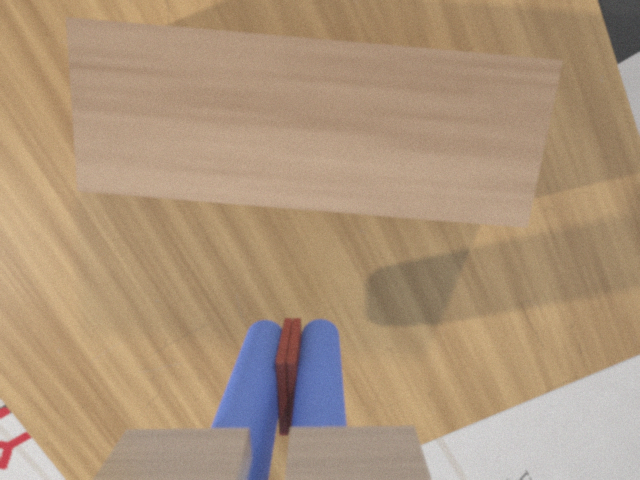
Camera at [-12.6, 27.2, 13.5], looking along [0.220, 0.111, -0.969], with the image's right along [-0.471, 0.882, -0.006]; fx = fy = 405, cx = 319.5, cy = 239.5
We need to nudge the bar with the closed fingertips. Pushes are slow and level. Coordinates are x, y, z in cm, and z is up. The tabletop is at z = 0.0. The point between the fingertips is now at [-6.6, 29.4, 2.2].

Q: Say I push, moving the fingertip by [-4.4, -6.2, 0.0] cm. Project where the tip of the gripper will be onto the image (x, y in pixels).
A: [160, 120]

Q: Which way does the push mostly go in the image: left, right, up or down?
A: up

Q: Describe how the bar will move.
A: It slides, and turns clockwise by about 25° (seen from above).
